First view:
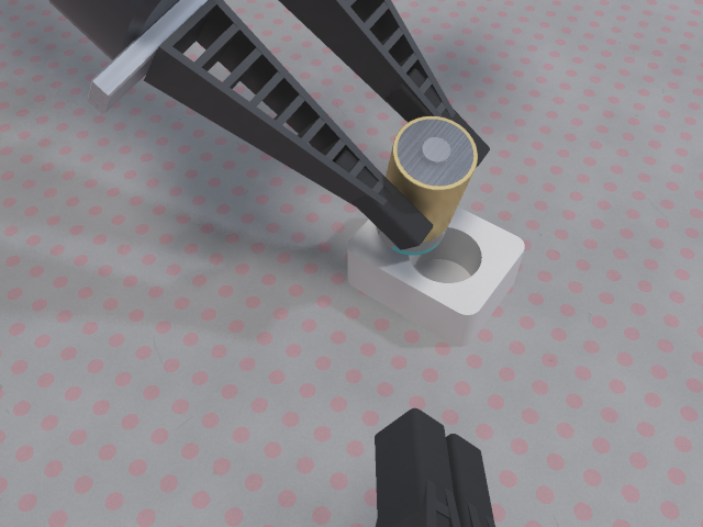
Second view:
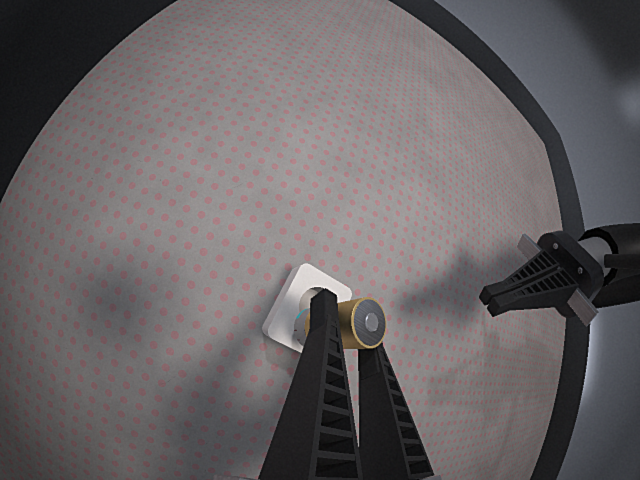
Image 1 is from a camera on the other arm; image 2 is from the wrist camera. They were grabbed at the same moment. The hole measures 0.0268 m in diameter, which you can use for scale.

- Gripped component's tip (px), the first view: [410, 223]
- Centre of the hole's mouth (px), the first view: [445, 254]
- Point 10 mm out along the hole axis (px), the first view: [448, 236]
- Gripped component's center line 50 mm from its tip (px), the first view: [435, 151]
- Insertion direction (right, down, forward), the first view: [0.00, 0.62, 0.78]
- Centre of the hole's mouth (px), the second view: [318, 306]
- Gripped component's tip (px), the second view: [311, 328]
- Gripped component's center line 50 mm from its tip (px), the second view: [370, 322]
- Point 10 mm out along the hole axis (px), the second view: [323, 306]
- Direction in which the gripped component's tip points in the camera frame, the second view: [-0.61, 0.29, 0.74]
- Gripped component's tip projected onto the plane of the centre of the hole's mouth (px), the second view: [307, 327]
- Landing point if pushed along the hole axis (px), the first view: [409, 234]
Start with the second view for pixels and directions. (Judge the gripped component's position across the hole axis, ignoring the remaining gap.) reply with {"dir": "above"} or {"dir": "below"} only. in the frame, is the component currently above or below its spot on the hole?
{"dir": "below"}
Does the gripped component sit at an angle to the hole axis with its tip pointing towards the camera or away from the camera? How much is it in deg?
Towards, 15 degrees
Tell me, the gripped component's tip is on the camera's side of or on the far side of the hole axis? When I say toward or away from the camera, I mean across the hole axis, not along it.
Camera's side
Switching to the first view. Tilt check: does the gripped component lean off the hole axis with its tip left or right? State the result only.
Left
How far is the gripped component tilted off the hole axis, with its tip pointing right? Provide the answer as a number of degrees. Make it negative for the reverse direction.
-7
